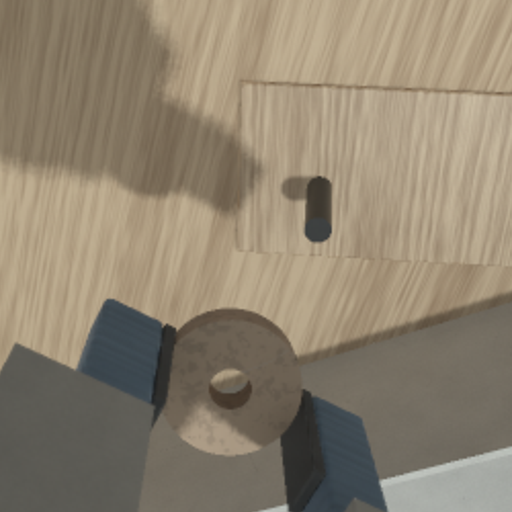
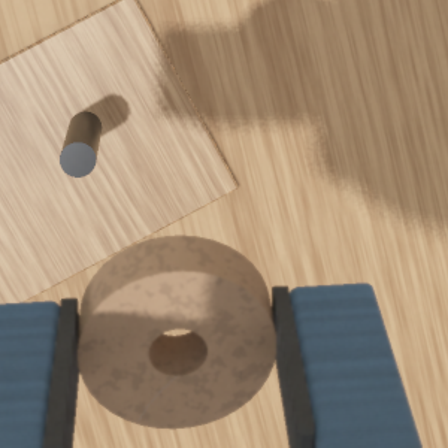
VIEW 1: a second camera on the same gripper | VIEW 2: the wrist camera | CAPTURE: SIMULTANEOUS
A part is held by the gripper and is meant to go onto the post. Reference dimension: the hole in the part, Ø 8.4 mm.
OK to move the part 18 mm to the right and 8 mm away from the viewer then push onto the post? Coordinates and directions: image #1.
Not yet. Swing the part's back end 6 degrees to the left and 15 degrees away from the viewer, pivoting on its leading end. Then make that move, and push it straight on.
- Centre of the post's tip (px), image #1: (317, 230)
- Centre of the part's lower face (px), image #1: (229, 374)
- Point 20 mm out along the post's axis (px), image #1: (316, 262)
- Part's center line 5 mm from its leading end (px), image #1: (229, 382)
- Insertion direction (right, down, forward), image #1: [0.10, -0.57, 0.81]
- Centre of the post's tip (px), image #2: (77, 160)
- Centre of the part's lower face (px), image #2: (176, 313)
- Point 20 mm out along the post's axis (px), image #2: (72, 185)
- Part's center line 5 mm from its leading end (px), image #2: (177, 335)
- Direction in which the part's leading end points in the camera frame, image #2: [-0.13, -0.43, 0.90]
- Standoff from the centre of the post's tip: 89 mm
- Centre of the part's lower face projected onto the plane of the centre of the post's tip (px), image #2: (168, 157)
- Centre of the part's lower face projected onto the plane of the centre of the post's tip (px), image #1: (258, 197)
